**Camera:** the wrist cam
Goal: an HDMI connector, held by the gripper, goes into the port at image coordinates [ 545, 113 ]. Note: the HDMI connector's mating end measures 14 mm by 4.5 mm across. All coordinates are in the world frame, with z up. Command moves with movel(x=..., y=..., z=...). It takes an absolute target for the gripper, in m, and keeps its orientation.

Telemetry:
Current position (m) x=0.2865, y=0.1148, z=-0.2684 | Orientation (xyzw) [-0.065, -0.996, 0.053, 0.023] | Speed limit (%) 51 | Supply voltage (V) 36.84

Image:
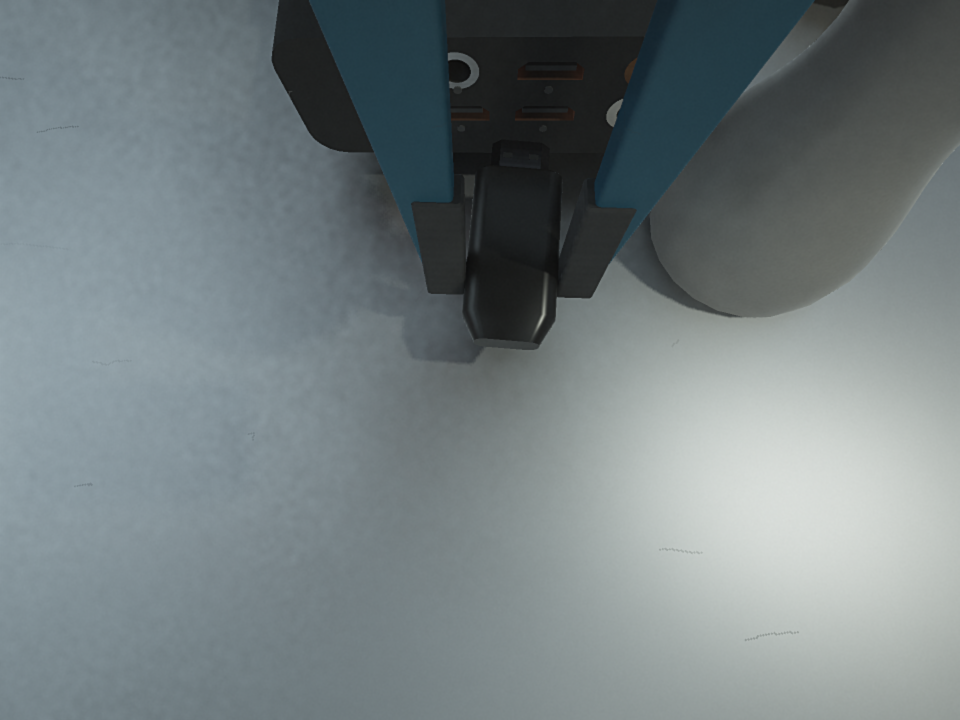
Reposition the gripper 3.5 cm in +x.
movel(x=0.3215, y=0.1148, z=-0.2684)
